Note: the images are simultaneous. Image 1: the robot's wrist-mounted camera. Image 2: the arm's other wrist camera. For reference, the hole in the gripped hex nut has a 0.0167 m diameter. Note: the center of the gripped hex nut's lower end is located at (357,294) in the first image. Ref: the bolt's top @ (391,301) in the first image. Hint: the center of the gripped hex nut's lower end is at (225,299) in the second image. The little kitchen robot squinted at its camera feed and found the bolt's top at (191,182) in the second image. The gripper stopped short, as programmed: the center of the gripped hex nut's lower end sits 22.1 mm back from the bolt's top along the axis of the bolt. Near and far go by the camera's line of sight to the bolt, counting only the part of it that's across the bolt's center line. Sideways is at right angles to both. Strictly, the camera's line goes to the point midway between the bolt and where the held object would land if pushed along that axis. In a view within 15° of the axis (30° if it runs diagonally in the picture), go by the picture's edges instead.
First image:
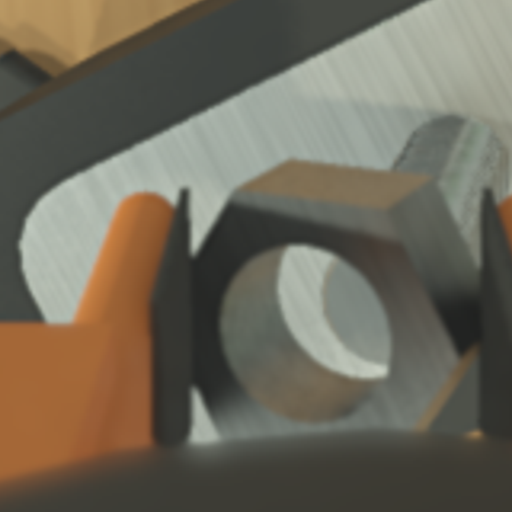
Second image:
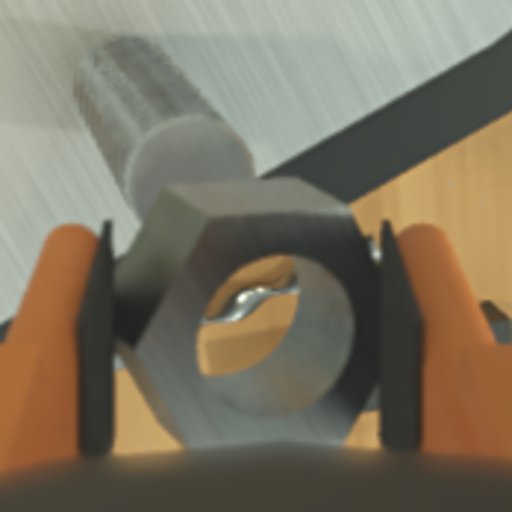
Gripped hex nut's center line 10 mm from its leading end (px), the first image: (319,324)
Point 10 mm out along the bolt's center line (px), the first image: (377,329)
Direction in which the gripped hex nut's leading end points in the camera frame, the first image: [0.37, -0.15, 0.92]
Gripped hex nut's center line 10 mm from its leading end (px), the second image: (262,327)
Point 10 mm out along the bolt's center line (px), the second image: (205,202)
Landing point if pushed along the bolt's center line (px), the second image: (192,244)
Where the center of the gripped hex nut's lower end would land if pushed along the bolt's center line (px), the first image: (390,234)
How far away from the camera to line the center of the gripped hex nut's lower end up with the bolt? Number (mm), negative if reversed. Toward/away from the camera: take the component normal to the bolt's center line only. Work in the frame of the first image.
6.7
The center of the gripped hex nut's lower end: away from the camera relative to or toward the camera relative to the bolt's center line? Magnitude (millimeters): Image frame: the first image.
Toward, 6.7 mm
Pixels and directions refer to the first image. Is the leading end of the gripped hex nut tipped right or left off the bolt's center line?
Right
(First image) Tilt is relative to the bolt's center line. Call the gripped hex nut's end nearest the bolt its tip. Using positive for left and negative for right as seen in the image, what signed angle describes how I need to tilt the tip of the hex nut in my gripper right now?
10°
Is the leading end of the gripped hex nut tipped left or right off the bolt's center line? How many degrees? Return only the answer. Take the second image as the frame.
Left, 12 deg
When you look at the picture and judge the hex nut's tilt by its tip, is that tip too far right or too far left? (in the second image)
The tip is too far left.
